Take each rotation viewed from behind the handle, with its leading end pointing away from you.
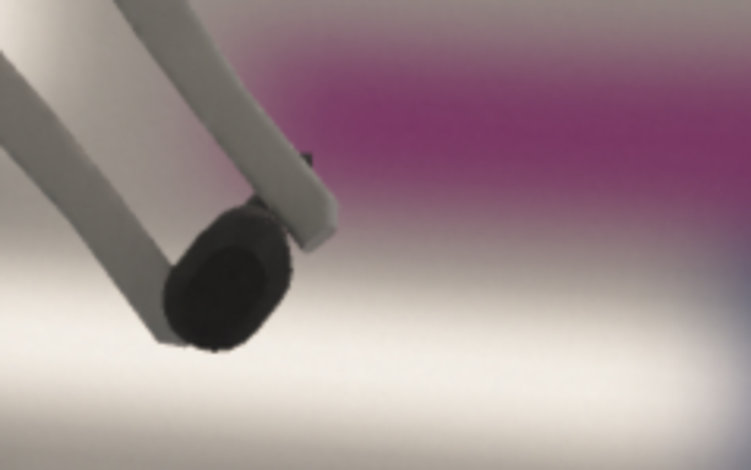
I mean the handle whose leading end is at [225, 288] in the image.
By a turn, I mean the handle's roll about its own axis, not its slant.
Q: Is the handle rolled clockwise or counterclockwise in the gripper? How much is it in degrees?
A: 14.0° clockwise
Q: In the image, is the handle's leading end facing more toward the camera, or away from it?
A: Toward
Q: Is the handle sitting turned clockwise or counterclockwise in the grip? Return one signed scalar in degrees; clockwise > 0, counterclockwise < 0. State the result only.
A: 14.0
